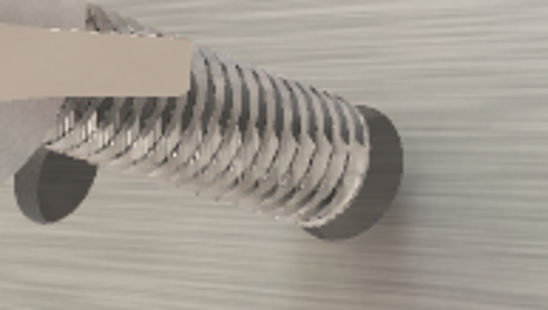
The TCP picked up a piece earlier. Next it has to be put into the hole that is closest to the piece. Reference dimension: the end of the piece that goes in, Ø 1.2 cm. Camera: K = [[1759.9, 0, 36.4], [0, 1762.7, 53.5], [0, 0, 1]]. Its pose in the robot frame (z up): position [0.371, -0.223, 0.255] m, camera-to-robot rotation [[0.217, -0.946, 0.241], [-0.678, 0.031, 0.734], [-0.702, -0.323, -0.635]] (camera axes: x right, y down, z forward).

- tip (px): [322, 162]
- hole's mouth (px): [343, 172]
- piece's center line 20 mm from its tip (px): [147, 102]
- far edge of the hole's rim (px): [295, 149]
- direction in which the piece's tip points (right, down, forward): [0.79, 0.27, 0.55]
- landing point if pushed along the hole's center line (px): [345, 173]
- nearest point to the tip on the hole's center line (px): [321, 161]
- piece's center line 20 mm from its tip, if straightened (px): [171, 90]
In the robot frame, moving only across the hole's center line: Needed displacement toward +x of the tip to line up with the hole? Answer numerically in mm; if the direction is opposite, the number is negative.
0.1
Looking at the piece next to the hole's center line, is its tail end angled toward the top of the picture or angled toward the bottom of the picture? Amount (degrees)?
down, 5°
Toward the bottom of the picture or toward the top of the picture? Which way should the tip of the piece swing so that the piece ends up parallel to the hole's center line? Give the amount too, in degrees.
down, 5°
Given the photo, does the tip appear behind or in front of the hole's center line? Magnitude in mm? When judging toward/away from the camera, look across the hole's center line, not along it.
in front, 0.2 mm
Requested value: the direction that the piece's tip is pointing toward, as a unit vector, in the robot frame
[0.05, -0.13, -0.99]
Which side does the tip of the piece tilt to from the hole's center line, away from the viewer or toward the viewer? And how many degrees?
toward, 6°
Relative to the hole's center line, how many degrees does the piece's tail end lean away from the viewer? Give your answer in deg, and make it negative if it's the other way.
6
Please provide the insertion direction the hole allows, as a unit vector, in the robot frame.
[0.00, 0.00, -1.00]
